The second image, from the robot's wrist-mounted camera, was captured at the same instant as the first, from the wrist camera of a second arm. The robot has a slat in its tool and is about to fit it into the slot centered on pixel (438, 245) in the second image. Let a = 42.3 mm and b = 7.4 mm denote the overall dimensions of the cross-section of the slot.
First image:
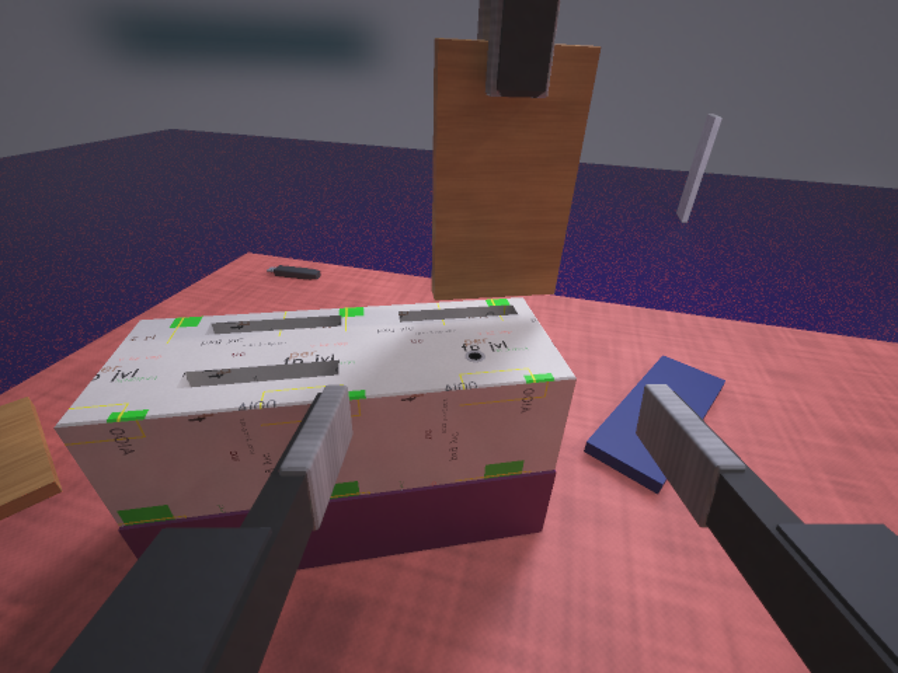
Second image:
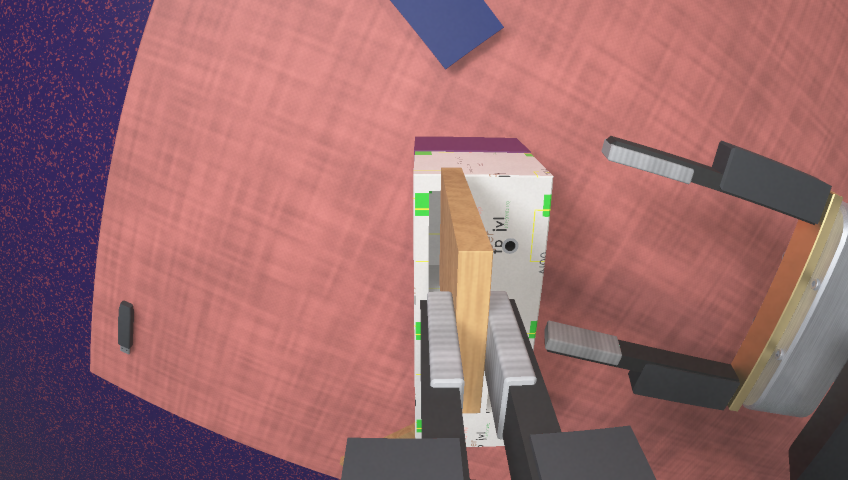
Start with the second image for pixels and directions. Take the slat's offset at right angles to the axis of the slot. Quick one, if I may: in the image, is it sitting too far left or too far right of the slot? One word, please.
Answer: right
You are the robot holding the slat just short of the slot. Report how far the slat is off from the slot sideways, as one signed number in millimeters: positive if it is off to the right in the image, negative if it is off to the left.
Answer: +4.8 mm
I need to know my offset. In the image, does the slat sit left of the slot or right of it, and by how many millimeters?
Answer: Right of it, 4.8 mm
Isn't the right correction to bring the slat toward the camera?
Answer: No
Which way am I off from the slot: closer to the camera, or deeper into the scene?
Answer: Closer to the camera.
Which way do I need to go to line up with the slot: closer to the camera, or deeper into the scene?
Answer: Deeper into the scene.
